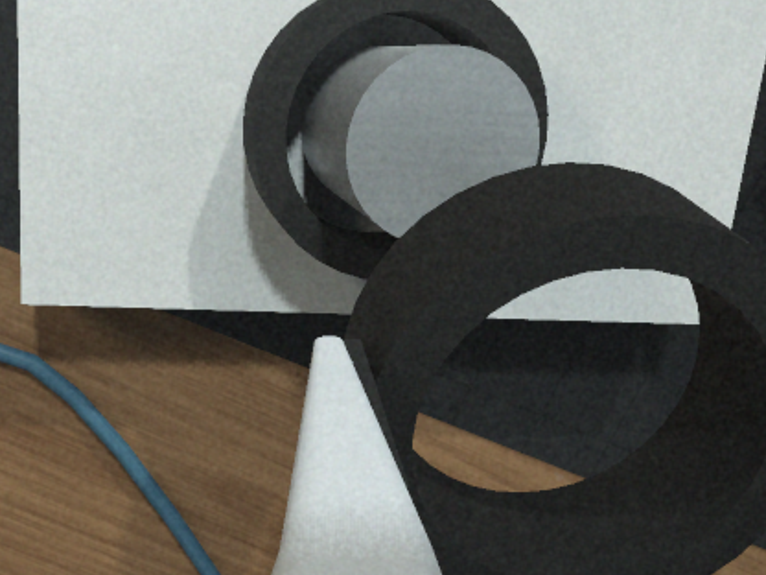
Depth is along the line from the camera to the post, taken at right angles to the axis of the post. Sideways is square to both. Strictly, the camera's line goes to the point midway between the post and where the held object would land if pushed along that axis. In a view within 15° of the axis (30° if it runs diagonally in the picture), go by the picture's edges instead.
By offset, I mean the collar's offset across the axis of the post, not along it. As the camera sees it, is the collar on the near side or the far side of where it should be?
the far side
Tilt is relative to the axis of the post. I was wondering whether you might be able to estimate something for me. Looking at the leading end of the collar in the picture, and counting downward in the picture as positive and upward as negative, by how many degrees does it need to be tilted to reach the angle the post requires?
+9°
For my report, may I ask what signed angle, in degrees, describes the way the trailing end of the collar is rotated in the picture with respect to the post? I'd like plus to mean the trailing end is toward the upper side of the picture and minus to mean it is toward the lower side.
-9°
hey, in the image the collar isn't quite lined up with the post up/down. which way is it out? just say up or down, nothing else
down
